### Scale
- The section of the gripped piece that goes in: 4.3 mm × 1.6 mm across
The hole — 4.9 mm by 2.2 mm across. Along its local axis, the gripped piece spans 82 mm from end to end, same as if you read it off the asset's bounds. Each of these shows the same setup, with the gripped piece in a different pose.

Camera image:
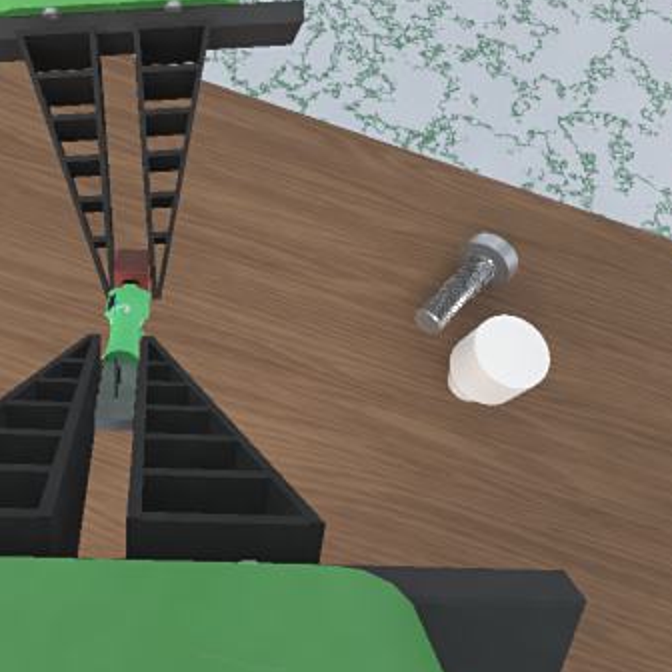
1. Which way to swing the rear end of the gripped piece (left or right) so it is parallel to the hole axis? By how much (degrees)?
0.0°
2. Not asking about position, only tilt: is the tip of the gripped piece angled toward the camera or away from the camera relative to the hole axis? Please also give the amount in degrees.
0.0°

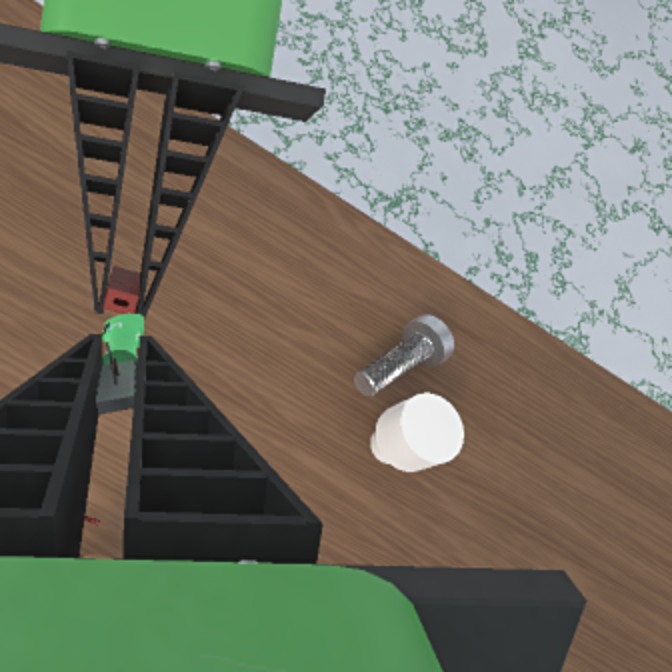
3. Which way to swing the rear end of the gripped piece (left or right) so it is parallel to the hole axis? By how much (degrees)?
left, 0.3°
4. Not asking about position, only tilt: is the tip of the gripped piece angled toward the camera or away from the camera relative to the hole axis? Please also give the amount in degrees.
away, 9.0°

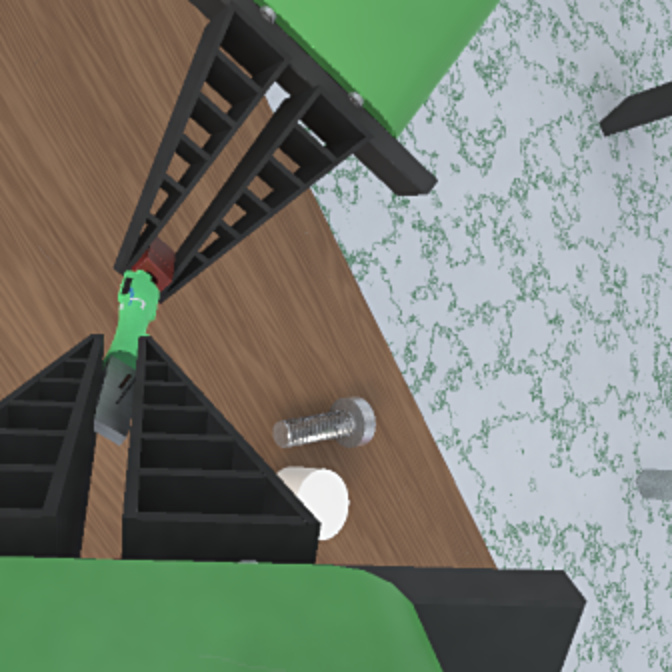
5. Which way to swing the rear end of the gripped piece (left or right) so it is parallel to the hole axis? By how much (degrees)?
0.0°
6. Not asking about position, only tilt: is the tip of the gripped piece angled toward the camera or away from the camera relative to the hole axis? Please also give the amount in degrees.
0.0°

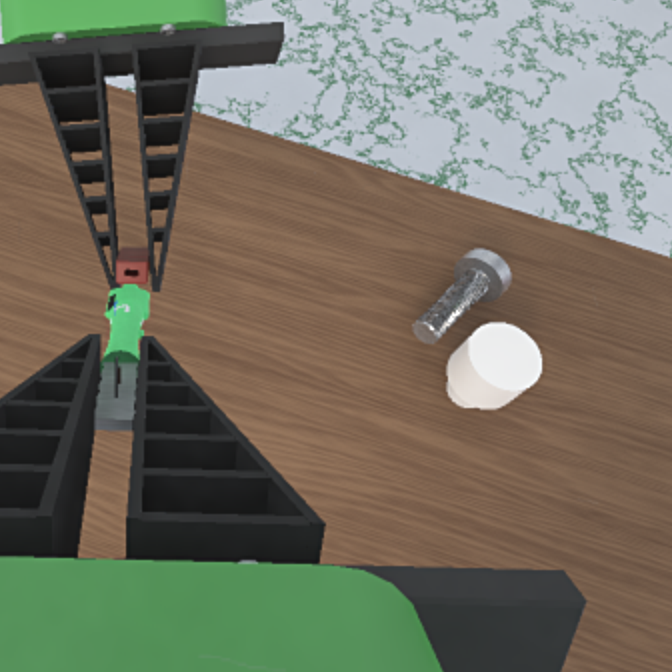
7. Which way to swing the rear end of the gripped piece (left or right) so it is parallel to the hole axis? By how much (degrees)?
left, 1.4°
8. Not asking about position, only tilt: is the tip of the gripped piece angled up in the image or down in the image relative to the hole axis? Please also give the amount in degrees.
up, 4.0°

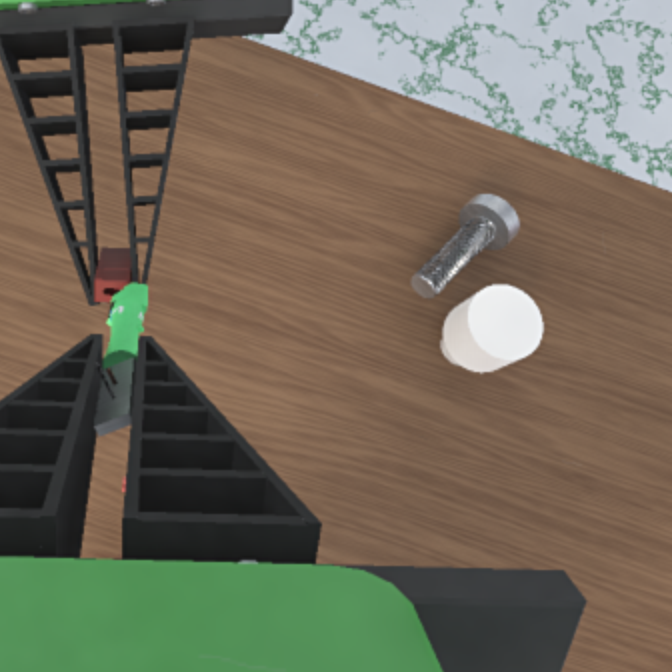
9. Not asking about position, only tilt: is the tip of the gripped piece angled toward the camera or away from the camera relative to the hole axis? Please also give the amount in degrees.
away, 7.0°
